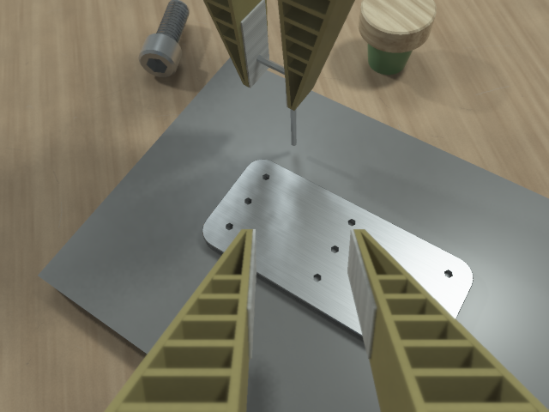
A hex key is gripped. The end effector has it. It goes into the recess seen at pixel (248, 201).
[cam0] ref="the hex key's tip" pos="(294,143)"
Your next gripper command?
Roll the hex key 2 degrees counterclockwise, as seen from its top. Move the hex key 27.2 mm left and 32.4 mm closer to the camera. Then guide it straight in.
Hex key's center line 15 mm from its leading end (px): (293,127)
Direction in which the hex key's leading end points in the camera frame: [0.05, 0.46, 0.88]
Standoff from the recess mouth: 0.2 mm
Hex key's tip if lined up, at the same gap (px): (248,201)
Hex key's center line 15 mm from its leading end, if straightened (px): (293,127)
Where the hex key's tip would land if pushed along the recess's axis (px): (294,144)
